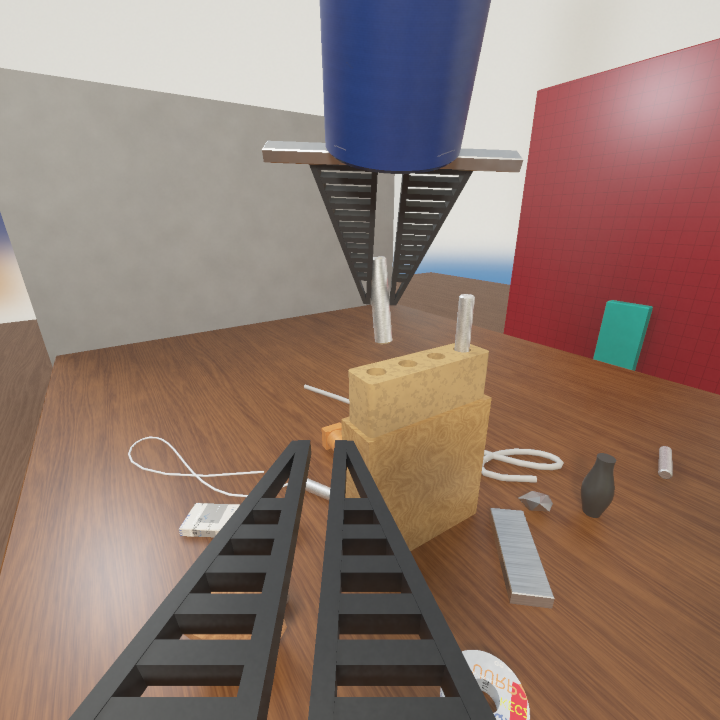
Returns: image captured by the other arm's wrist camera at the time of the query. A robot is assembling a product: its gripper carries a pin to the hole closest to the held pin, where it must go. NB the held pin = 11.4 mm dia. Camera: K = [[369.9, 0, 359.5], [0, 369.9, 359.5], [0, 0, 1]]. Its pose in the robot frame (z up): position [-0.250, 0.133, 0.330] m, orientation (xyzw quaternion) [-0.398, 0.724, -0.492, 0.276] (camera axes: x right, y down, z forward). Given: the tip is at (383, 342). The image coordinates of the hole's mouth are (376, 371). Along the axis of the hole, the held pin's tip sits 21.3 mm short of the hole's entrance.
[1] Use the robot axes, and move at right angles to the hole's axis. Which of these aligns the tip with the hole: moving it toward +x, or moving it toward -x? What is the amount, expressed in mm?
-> +x, 3.5 mm
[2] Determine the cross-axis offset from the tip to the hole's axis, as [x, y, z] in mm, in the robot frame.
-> [3.5, 3.2, 0.0]
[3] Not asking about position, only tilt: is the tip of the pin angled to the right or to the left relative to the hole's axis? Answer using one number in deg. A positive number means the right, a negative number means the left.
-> +5
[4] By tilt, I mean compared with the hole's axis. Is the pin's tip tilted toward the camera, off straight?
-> Yes.
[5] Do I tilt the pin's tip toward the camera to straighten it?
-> No.
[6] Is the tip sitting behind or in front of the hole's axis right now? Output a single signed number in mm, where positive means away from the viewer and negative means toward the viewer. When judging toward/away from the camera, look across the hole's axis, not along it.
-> -1.0
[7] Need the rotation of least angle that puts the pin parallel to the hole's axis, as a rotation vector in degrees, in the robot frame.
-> [2, -6, 0]
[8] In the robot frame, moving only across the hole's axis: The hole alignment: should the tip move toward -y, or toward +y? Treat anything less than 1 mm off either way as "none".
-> +y
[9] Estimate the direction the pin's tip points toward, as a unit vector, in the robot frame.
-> [-0.11, -0.04, -0.99]
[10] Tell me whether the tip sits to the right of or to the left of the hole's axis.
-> Right
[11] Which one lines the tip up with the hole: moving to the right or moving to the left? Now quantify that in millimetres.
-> Left, 4.7 mm
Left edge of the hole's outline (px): (366, 371)
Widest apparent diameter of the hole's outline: 20 px
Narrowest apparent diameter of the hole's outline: 8 px
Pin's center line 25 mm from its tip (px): (380, 304)
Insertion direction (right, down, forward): [0.01, 0.93, 0.36]
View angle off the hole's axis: 67°
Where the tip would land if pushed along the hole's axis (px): (383, 372)
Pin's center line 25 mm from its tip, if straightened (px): (384, 304)
